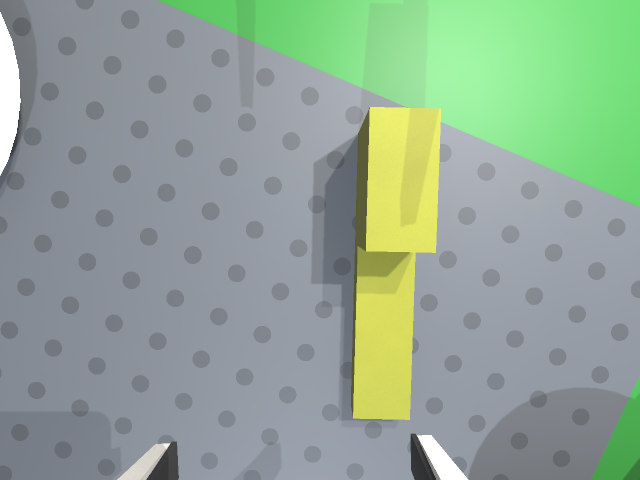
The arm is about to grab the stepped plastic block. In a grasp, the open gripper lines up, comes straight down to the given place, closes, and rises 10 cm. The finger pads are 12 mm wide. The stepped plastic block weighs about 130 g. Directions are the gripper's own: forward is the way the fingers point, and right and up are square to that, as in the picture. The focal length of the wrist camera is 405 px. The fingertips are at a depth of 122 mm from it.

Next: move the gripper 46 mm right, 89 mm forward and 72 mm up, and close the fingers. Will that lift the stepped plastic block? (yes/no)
yes

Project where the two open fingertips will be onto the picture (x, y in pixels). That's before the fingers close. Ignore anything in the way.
(321, 217) and (458, 213)

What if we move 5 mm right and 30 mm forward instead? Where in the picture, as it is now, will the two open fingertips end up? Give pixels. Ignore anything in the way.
(218, 411) and (404, 405)

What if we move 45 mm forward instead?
(216, 394) and (385, 389)

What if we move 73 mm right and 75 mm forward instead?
(382, 363) and (526, 358)
